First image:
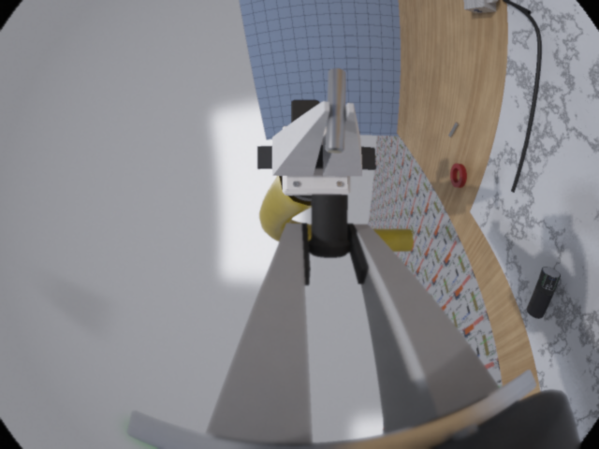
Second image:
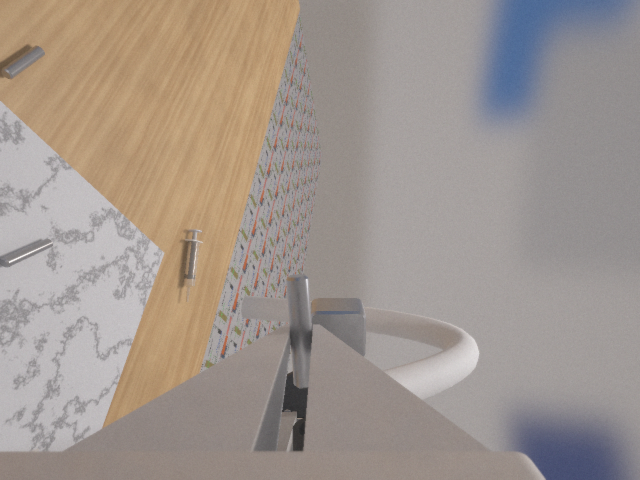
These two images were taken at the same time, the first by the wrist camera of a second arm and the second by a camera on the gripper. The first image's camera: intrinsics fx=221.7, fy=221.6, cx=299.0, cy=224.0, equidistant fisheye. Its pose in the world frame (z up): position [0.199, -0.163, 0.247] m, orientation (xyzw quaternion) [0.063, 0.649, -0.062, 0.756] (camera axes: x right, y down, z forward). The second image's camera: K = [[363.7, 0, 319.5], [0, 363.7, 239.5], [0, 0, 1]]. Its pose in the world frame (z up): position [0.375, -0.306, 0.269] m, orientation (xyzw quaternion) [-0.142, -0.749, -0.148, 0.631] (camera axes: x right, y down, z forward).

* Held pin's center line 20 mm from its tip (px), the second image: (300, 329)
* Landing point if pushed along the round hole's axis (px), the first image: (334, 195)

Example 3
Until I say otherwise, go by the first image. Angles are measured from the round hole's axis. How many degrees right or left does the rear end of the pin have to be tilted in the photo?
3° left.

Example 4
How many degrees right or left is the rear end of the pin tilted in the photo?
3° right.
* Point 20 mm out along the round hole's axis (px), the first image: (329, 146)
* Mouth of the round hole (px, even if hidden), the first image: (329, 194)
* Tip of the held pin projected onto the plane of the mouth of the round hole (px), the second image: (306, 431)
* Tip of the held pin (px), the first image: (334, 151)

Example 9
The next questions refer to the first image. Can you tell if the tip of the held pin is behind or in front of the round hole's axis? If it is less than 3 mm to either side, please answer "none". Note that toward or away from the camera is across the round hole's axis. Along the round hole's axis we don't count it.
none

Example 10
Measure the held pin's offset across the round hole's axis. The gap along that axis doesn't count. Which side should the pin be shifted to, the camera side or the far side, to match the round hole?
The camera side, 1.7 mm.

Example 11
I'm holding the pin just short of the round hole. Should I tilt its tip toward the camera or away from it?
Toward the camera.

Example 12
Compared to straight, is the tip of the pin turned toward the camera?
No
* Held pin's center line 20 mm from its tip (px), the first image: (336, 107)
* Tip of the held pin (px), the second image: (304, 384)
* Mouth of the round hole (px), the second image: (312, 428)
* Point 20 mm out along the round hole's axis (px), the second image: (311, 377)
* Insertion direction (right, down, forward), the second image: [0.02, 0.99, 0.14]

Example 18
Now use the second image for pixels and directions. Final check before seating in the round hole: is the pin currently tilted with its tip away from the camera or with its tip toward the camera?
It is tilted with its tip 3° toward the camera.

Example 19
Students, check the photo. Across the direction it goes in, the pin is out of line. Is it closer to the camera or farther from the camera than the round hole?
Closer

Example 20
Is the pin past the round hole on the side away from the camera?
No
